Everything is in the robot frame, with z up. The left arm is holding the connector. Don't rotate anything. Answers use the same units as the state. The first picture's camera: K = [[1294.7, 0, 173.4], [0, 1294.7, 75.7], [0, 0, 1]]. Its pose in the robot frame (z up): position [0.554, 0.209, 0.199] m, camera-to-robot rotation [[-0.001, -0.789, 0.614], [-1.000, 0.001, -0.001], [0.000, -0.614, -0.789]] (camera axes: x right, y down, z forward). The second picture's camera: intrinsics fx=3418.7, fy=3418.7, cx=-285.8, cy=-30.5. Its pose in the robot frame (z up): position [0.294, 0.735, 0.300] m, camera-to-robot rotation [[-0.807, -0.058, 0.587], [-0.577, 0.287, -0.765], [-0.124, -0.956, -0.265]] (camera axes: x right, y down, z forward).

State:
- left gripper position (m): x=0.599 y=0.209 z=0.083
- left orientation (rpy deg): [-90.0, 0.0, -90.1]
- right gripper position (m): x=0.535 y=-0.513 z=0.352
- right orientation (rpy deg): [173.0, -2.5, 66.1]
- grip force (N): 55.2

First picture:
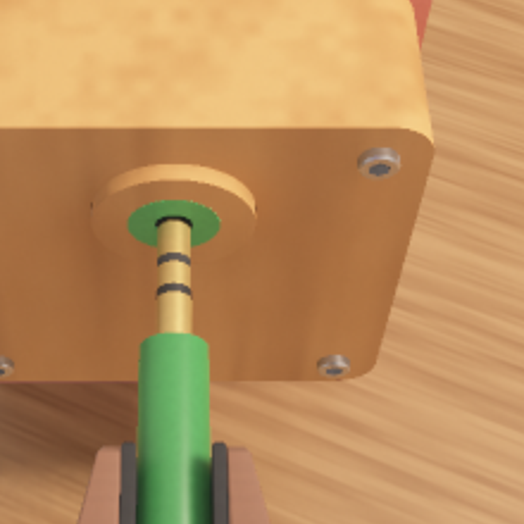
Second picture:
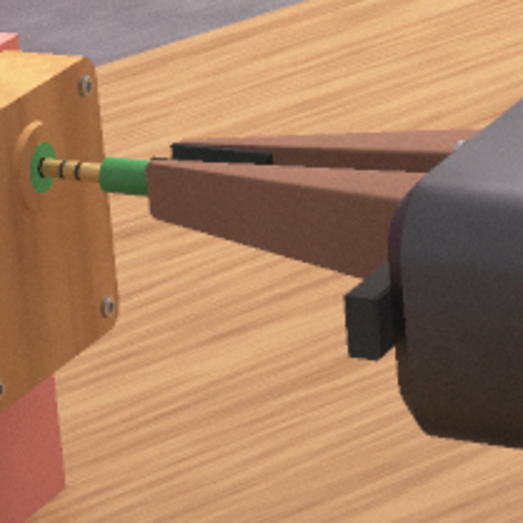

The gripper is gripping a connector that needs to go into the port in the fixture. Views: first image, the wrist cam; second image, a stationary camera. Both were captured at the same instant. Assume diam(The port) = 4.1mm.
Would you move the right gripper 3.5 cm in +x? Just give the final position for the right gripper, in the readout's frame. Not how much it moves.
x=0.570 y=-0.513 z=0.352
